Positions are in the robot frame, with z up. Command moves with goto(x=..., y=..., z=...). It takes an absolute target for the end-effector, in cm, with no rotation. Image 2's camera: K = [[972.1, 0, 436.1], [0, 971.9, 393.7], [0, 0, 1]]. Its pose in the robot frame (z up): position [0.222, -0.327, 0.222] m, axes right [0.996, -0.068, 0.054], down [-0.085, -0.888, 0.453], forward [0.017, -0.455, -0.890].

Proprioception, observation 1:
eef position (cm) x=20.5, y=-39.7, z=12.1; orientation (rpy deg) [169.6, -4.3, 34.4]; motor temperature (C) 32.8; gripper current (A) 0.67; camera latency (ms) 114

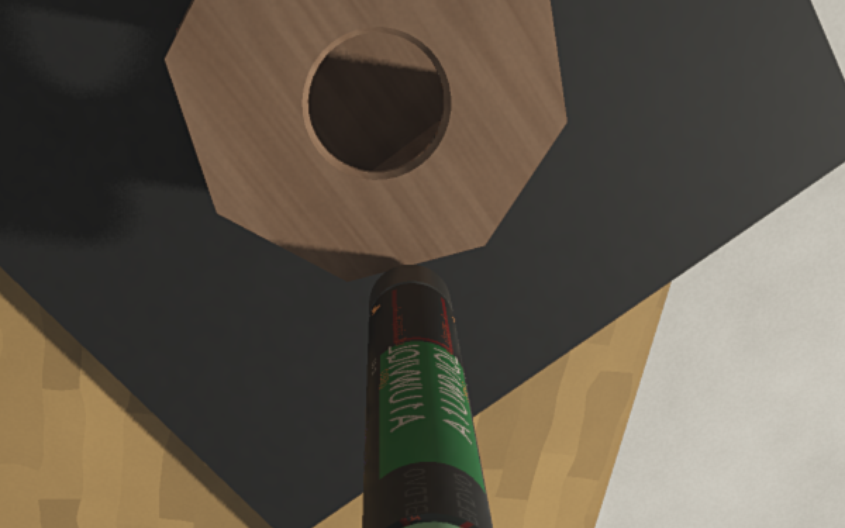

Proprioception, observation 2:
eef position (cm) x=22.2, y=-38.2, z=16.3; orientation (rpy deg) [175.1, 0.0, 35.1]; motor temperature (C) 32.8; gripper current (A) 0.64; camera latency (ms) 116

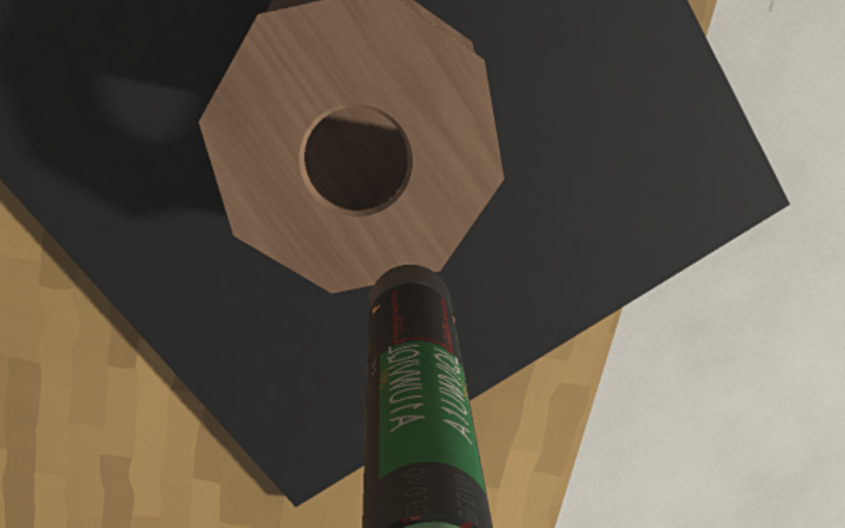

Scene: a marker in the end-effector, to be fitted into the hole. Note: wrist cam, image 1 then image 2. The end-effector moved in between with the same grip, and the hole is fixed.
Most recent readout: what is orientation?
[175.1, 0.0, 35.1]

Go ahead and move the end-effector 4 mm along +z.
goto(x=22.2, y=-38.2, z=16.7)

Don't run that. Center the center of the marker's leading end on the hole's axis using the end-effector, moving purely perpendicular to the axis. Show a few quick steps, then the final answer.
Now at x=22.2, y=-38.2, z=16.3
Move by x=-0.8, y=1.3, z=0.0
x: 22.2 - 0.8 = 21.4
y: -38.2 + 1.3 = -36.9
z: 16.3 + 0.0 = 16.3
Final answer: goto(x=21.4, y=-36.9, z=16.3)

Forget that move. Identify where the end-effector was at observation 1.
x=20.5, y=-39.7, z=12.1
